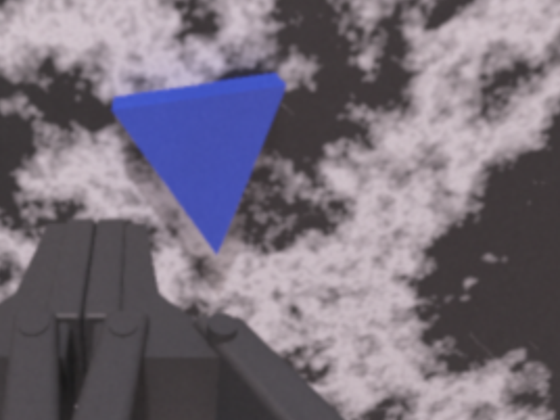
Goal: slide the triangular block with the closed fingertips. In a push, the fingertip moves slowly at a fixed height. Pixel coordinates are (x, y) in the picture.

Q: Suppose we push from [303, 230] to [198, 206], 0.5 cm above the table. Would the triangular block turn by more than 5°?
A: Yes.
